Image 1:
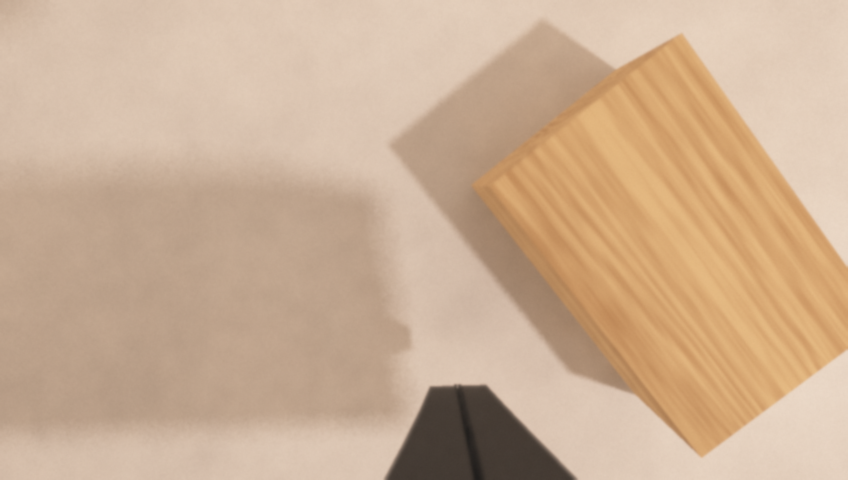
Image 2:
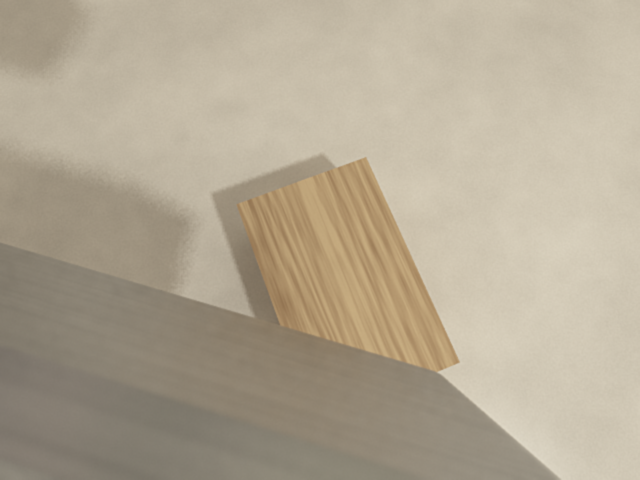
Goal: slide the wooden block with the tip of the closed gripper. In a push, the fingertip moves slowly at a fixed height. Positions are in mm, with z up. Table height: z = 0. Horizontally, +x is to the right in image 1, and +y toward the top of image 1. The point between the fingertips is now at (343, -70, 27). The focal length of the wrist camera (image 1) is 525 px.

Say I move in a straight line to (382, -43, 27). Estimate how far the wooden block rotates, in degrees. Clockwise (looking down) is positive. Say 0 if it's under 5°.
0
